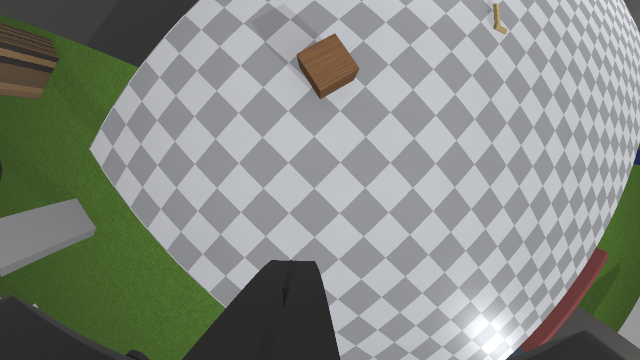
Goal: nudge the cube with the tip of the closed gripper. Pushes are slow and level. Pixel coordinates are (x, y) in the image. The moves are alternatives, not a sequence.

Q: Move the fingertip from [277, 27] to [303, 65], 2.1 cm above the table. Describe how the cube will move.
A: It slides, and turns counterclockwise by about 30° (seen from above).

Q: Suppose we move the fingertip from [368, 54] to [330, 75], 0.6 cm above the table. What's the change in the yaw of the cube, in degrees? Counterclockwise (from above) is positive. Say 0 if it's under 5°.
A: -32

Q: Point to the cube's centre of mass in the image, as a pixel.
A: [327, 67]
